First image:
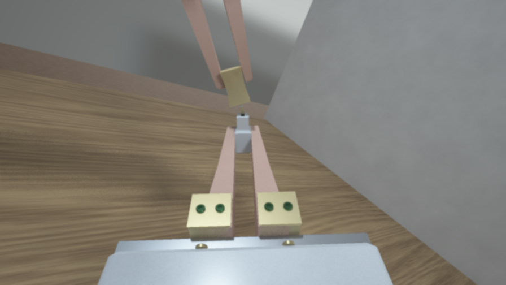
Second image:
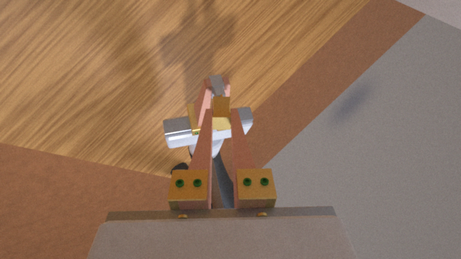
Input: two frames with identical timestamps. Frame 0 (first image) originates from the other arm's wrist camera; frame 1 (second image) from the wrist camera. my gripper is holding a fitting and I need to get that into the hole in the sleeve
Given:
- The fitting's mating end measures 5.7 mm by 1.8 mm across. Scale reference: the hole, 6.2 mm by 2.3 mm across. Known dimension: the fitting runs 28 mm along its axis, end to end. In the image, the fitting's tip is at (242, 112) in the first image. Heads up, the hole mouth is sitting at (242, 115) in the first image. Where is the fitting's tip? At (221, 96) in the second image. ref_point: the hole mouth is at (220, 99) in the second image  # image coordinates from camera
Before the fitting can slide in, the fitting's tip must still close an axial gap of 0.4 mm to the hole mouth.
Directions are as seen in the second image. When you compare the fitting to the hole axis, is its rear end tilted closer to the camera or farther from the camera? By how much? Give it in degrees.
Closer, 5°
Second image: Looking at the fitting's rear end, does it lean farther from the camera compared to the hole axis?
No
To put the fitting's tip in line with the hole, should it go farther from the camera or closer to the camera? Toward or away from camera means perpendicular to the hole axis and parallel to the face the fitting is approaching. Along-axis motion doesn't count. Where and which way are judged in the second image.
Farther
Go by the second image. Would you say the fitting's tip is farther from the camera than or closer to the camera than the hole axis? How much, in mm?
Closer, 4 mm
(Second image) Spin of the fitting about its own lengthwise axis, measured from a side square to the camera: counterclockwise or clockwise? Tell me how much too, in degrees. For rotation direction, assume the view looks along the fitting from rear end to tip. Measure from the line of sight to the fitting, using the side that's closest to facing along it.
Hard to tell from this view: probably between 19° clockwise and 29° counterclockwise. A closer look or another angle would help.
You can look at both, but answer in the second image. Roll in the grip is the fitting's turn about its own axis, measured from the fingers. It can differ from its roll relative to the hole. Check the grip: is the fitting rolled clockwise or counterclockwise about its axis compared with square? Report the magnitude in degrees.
Can't tell exactly from this view: probably between 25° clockwise and 24° counterclockwise. A closer look or another angle would help.
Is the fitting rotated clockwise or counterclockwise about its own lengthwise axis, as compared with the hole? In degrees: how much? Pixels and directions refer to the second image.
Unclear from this view: somewhere between 22° clockwise and 27° counterclockwise. I'd look again from closer, or from another side.
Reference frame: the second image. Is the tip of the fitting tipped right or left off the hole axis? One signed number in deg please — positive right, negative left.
13
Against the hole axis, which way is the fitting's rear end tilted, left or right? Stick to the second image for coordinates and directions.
Left
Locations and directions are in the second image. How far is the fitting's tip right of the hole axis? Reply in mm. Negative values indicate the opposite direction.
1
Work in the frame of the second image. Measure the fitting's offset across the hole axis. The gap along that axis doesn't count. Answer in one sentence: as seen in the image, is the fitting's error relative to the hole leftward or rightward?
Its error is rightward.
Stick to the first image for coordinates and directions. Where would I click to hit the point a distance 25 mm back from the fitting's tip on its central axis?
(232, 73)
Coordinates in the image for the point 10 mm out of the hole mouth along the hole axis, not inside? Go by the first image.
(242, 99)
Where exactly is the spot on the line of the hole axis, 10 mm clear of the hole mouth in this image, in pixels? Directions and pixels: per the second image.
(224, 108)
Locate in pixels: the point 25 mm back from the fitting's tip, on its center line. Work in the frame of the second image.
(221, 120)
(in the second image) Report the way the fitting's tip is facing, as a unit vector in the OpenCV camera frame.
[-0.03, -0.78, 0.62]
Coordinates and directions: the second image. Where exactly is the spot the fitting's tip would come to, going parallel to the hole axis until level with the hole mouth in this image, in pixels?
(221, 96)
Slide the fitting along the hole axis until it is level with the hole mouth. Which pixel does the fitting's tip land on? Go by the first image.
(242, 113)
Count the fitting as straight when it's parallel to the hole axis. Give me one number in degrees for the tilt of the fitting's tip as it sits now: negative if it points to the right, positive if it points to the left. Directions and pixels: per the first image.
-14°
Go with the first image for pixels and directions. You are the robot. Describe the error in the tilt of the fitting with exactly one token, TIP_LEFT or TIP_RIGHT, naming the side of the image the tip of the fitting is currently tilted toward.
TIP_RIGHT
